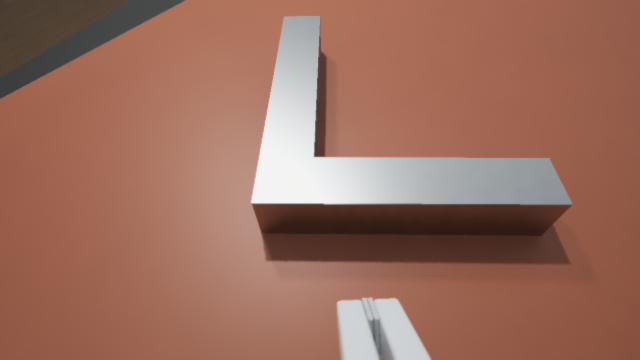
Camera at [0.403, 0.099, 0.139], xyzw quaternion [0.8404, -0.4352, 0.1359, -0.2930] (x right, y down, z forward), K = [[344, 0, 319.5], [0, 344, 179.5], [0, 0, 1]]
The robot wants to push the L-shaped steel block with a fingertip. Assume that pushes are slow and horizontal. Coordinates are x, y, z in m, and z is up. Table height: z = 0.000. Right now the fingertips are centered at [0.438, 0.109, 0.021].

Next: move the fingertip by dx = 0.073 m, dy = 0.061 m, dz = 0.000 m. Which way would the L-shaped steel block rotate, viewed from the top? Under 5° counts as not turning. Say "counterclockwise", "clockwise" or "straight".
straight

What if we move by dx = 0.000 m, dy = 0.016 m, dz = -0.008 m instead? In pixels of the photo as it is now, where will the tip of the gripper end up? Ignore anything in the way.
[327, 294]

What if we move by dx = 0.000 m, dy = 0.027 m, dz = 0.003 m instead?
[302, 266]

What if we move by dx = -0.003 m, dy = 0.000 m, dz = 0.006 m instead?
[366, 315]
